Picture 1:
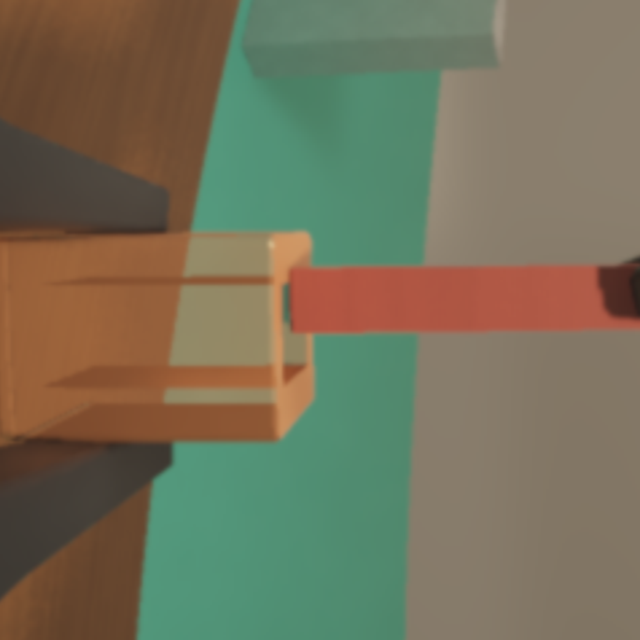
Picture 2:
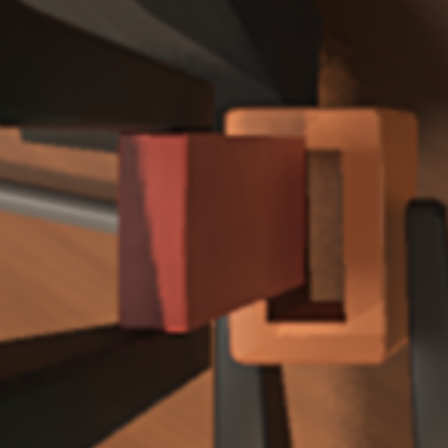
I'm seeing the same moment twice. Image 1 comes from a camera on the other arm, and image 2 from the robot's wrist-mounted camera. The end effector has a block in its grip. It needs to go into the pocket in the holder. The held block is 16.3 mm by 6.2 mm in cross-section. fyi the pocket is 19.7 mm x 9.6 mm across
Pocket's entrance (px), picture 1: (295,327)
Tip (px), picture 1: (299,298)
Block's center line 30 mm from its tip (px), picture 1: (587,295)
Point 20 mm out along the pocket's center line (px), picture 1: (490,325)
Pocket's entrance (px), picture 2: (303,236)
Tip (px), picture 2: (279,209)
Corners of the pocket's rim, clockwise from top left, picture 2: (262,148), (342,148), (346,323), (265,323)
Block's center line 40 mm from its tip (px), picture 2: (171,228)
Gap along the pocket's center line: 0 mm
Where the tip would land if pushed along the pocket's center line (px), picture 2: (279,209)
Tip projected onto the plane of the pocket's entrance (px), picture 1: (298,298)
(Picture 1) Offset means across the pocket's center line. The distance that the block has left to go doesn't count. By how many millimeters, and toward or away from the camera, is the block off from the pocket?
3 mm away from the camera.
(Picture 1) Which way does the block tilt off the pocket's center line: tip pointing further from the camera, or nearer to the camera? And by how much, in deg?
0°
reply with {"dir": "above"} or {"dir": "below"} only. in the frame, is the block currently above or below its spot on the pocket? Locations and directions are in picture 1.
{"dir": "above"}
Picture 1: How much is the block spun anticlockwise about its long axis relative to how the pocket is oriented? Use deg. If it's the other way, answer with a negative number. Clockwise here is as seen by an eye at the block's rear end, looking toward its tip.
-2
